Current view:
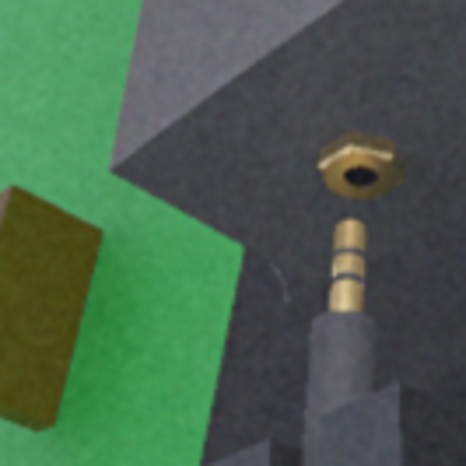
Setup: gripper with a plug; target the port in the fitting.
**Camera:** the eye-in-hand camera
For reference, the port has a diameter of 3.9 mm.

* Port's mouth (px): (360, 176)
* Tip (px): (351, 226)
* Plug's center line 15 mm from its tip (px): (345, 336)
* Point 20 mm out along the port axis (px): (354, 327)

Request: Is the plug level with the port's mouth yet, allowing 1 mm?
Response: No
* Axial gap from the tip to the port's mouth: 2.7 mm
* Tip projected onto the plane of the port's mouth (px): (352, 207)

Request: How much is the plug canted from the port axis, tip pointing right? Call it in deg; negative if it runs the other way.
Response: 0

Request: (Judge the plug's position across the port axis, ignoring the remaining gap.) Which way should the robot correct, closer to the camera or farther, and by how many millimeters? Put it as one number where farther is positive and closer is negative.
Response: -5.9 mm

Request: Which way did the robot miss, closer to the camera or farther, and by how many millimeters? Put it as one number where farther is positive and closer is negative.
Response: +5.9 mm
